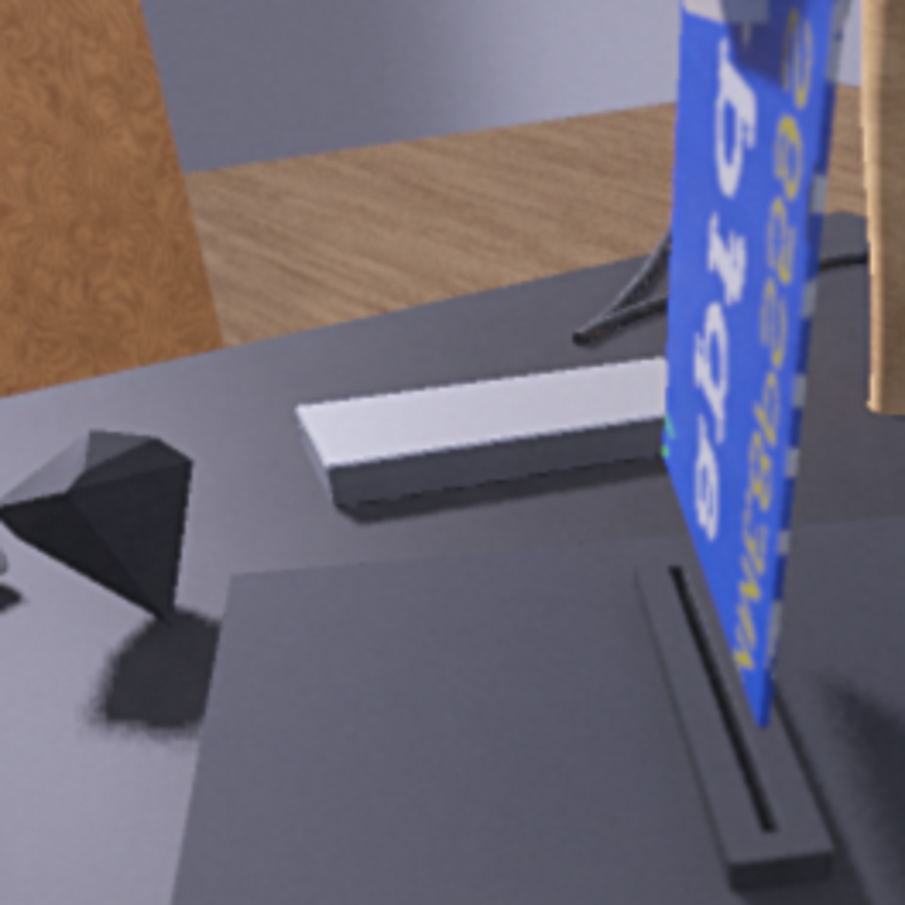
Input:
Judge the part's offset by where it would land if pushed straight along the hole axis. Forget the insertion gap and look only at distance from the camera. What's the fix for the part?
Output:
Move it toward the camera.
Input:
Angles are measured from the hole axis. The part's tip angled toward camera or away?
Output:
away
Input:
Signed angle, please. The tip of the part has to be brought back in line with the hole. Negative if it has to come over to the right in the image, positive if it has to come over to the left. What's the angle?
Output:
-5°
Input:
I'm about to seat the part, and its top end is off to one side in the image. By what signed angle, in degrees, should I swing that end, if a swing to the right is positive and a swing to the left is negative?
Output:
-5°
